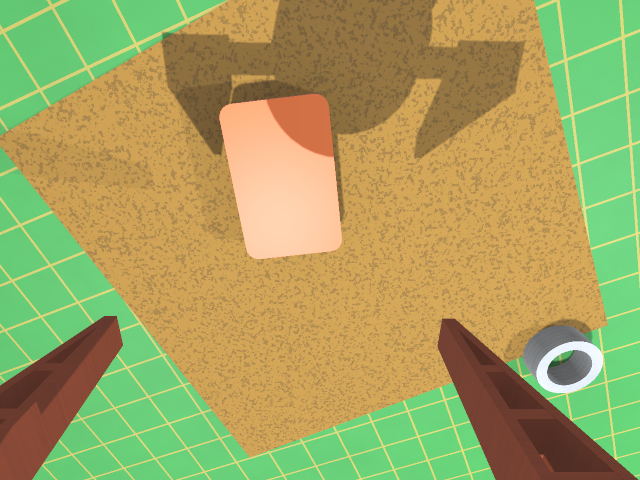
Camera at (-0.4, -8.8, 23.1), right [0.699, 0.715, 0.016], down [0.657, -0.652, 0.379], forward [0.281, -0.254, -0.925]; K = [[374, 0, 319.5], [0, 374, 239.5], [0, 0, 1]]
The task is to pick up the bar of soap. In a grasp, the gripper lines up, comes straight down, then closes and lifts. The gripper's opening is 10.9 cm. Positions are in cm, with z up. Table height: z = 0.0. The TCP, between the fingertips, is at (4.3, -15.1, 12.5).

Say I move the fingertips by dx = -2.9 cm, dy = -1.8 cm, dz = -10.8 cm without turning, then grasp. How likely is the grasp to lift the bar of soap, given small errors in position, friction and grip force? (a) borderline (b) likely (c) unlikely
c
